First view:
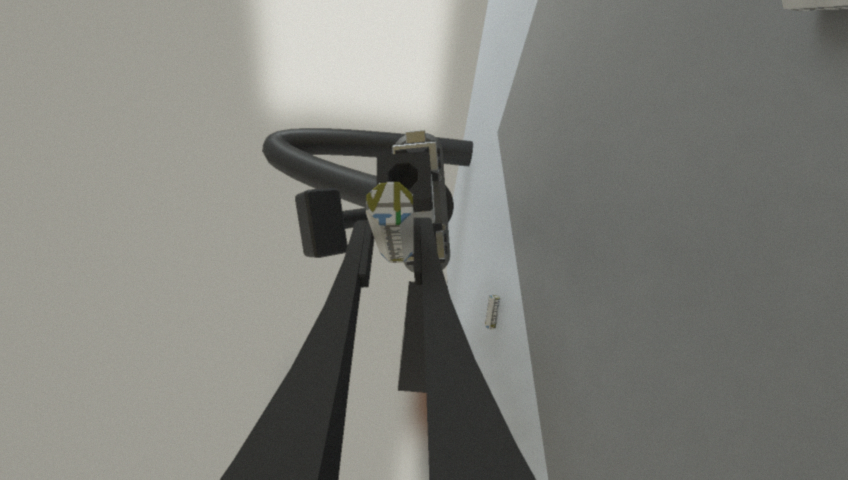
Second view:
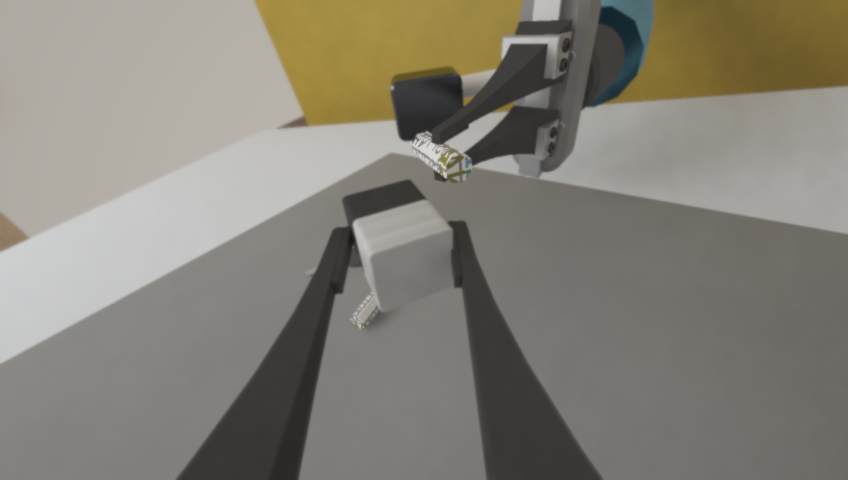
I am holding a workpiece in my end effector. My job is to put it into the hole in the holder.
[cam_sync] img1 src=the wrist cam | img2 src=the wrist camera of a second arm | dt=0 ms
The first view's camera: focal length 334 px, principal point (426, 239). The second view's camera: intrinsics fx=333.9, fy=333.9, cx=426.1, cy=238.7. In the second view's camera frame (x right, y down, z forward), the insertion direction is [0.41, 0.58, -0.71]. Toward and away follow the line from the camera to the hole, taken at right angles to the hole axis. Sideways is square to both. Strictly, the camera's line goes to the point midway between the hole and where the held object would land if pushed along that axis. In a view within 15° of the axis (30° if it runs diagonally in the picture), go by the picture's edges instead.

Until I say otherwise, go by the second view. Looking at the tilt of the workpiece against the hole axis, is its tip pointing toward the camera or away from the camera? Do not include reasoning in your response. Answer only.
toward
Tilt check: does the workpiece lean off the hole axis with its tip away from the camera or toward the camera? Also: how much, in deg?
toward, 6°
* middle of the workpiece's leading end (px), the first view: (396, 247)
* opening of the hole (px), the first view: (403, 176)
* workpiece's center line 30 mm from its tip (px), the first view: (389, 203)
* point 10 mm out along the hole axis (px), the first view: (398, 161)
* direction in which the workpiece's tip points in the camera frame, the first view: [-0.03, 0.33, 0.94]
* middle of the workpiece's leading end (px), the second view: (459, 168)
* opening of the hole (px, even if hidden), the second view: (382, 217)
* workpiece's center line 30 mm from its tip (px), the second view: (423, 144)
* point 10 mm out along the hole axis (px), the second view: (371, 199)
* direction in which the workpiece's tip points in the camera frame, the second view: [0.40, 0.48, -0.78]
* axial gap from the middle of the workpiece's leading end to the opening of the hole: 12.3 mm
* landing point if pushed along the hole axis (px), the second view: (478, 186)
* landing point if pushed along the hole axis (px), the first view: (402, 258)
